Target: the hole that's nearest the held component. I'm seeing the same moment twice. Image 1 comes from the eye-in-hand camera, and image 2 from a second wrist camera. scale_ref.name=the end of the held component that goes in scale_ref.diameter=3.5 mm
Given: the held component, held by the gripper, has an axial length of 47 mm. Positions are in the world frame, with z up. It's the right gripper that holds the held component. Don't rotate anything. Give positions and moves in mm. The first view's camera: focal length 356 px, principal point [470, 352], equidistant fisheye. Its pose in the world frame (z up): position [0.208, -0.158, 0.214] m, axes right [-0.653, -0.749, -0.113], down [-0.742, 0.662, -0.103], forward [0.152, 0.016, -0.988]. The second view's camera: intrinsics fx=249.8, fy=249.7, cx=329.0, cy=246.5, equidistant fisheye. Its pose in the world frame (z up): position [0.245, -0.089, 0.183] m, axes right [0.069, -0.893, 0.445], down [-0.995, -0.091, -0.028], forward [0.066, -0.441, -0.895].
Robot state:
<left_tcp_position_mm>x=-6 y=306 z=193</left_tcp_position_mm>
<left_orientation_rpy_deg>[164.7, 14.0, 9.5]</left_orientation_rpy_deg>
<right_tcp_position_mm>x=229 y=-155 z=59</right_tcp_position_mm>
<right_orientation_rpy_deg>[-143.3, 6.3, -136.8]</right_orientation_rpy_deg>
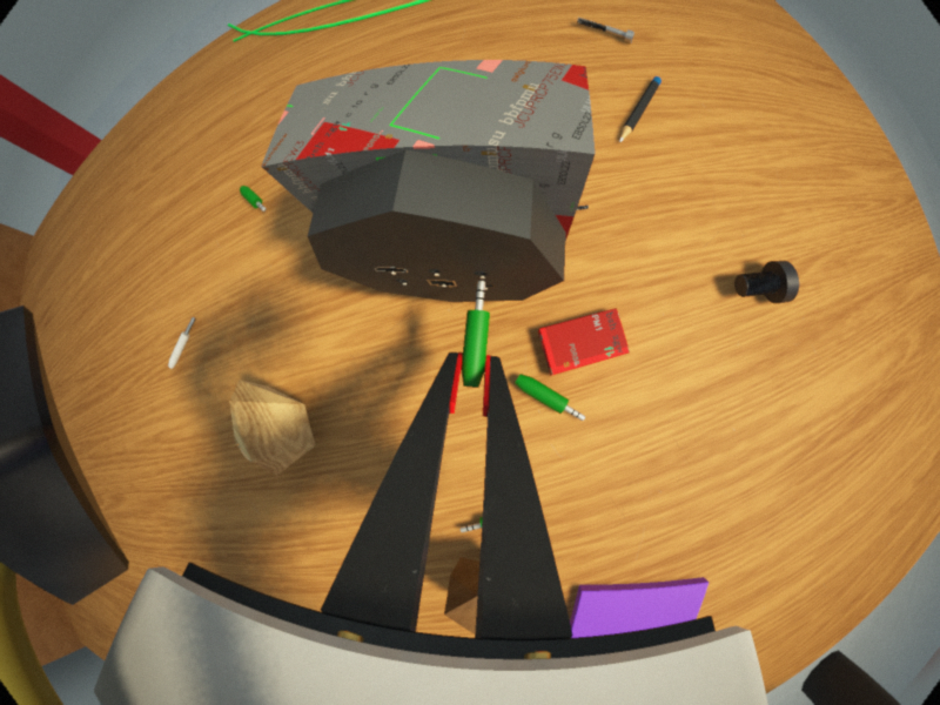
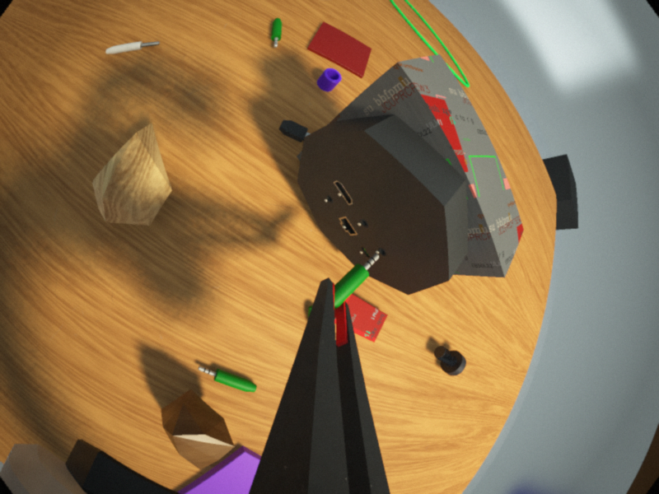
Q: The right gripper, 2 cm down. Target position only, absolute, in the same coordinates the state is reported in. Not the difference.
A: x=229 y=-155 z=39

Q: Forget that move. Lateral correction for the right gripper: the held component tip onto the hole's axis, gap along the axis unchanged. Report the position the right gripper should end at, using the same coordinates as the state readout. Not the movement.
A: x=229 y=-155 z=61
